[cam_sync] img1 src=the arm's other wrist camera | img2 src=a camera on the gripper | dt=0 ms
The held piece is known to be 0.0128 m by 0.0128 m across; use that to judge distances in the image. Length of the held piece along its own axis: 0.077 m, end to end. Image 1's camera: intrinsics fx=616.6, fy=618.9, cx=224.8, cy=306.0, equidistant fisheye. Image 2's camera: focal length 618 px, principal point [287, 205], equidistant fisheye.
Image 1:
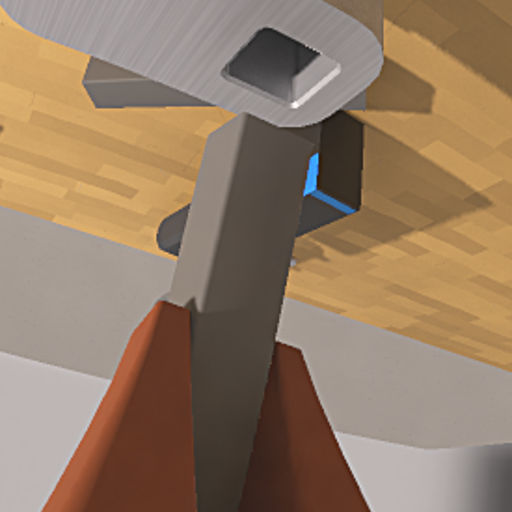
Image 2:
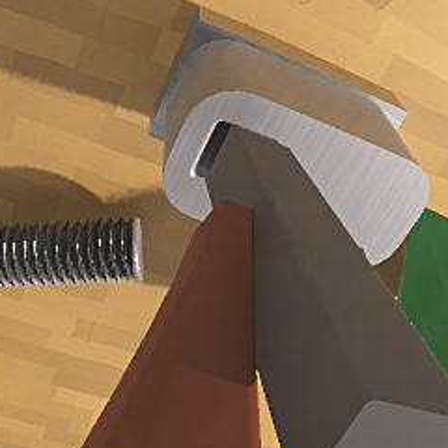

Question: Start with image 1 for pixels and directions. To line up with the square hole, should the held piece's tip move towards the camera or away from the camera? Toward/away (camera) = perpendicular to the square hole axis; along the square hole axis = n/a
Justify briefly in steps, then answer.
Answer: Image 1: tip at [259, 139], square hole at [279, 70]
Image 2: tip at [247, 165], square hole at [235, 159]
Let g be the gap along the axis, d the offset away from image 1's camera, and s the offset to the right in image 1
s ≈ -1.7 mm
In image 1 it looks 11.3 mm out along the axis: 0.75 g + 0.66 d + 0.01 s = 11.3
In image 2 it looks 1.5 mm out along the axis: 0.48 g - 0.87 d - 0.1 s = 1.5
Solving: g = 11.1 mm, d = 4.6 mm
So: towards
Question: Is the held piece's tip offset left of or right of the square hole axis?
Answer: left
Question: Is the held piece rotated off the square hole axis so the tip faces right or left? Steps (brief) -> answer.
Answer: Tip at [259, 139]
30 mm back along its center line: [218, 326]
If it were straight, that would be at [232, 321]
The difference has a component of 14.1 px left
At about 7.08 px/mm, that's 14.1 / 7.08 = 2.0 mm
Its back end leans asin(2.0 / 30) = 4° that way, so its tip points right
So: right
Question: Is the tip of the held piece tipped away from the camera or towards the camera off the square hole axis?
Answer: towards
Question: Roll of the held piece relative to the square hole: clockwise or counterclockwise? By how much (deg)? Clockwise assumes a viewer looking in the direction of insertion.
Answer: 2° clockwise
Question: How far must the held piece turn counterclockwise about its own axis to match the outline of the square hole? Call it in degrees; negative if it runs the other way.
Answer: 2
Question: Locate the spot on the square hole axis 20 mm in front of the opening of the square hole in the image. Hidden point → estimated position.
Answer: [265, 174]
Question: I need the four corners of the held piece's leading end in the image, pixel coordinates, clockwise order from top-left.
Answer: [205, 136], [243, 110], [315, 144], [272, 164]
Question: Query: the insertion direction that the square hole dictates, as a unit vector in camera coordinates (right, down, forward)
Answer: [0.14, -0.94, 0.32]
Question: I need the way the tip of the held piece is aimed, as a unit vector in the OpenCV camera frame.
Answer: [0.21, -0.96, 0.16]
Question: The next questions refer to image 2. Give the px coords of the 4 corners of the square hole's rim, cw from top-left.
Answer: [218, 120], [279, 144], [250, 196], [191, 175]
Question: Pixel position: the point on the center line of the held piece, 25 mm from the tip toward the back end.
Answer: [273, 219]
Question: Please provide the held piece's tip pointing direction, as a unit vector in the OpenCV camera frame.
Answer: [-0.22, -0.39, 0.89]
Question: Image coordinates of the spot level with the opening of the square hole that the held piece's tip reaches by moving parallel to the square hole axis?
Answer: [242, 140]
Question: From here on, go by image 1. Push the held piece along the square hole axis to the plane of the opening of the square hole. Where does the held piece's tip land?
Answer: [266, 86]
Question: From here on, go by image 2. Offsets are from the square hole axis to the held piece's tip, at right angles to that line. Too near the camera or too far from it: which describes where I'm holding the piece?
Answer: Too near the camera.
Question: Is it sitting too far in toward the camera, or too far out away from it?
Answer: Too far in toward the camera
